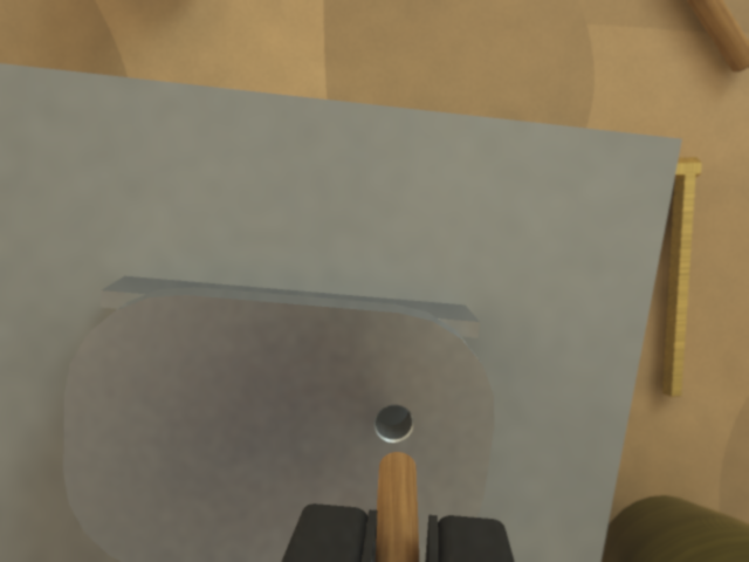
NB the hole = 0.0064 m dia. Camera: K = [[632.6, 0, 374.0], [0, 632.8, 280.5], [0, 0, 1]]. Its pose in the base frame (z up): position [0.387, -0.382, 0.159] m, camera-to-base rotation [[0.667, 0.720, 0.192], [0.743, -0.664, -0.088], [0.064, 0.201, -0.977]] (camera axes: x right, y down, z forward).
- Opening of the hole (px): [394, 423]
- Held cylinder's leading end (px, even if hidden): [397, 465]
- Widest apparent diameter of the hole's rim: 37 px
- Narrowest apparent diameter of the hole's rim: 34 px
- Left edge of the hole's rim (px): [376, 427]
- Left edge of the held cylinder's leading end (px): [383, 468]
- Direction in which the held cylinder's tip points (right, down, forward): [0.04, -0.30, 0.95]
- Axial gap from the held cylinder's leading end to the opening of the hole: 7.5 mm
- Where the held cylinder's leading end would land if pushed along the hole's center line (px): [393, 445]
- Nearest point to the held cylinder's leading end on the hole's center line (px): [398, 442]
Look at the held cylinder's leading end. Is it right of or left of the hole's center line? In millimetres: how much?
Left, 0.9 mm
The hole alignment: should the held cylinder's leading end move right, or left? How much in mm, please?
Right, 0.9 mm
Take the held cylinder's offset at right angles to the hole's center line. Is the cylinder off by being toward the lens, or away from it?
Away from the lens, 4.0 mm.
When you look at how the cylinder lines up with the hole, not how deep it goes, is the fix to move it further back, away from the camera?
No
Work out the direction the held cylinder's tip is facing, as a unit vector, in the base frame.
[-0.01, 0.15, -0.99]
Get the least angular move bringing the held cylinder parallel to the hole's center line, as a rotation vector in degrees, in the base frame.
[-8, 0, 0]
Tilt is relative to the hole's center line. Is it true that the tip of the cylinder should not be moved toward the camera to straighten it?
Yes
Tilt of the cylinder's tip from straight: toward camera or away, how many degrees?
Toward, 5°
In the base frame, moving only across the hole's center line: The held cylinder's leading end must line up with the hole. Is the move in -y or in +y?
+y
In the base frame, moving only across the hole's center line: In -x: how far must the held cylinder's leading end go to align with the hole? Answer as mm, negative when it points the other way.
3.0
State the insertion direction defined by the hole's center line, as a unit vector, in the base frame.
[0.00, 0.00, -1.00]
